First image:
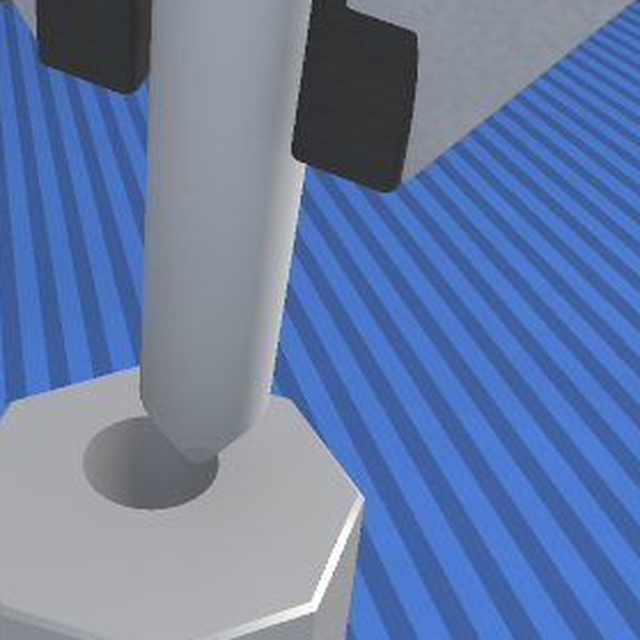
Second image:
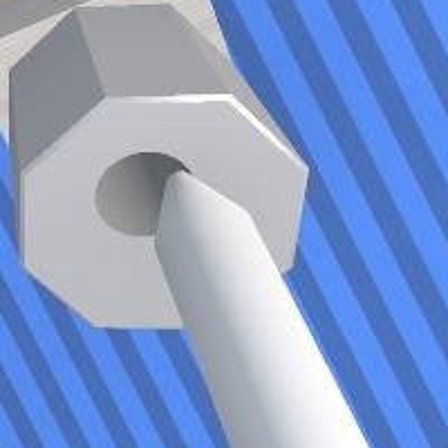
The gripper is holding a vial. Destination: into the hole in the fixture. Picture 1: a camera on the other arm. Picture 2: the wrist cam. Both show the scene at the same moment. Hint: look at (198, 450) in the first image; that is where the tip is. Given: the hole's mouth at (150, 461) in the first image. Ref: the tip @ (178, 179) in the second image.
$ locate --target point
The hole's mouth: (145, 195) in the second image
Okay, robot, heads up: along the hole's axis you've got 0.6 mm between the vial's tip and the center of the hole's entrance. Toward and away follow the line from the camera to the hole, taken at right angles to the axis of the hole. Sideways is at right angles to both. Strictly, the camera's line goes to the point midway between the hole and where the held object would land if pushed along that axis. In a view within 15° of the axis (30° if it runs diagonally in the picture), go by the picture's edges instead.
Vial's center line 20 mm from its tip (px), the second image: (224, 284)
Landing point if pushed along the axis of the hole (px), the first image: (198, 454)

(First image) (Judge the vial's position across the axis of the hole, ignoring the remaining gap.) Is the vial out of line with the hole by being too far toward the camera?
No

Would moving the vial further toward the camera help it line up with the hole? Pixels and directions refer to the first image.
Yes

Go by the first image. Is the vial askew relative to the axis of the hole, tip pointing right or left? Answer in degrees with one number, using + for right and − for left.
-1.4

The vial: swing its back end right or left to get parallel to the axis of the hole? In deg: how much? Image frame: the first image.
1.4° left
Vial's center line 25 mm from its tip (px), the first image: (212, 303)

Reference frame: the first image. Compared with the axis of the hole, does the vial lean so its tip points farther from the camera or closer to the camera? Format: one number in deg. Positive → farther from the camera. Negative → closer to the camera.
15.1

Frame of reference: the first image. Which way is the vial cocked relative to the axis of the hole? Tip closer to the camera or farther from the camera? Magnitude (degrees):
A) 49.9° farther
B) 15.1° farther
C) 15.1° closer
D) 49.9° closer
B
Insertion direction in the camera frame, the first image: [0.01, 0.69, 0.73]
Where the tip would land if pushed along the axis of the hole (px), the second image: (177, 177)
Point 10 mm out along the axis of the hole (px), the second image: (157, 230)
